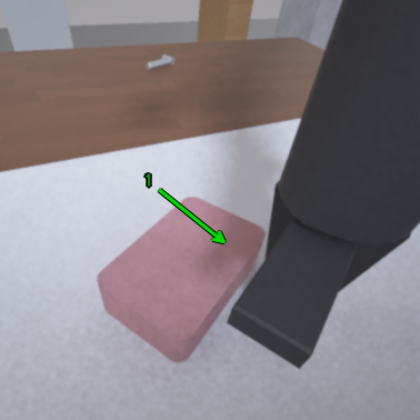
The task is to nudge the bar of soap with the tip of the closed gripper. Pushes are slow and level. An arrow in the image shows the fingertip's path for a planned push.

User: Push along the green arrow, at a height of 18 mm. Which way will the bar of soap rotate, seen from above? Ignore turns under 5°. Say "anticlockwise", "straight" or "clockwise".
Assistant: clockwise
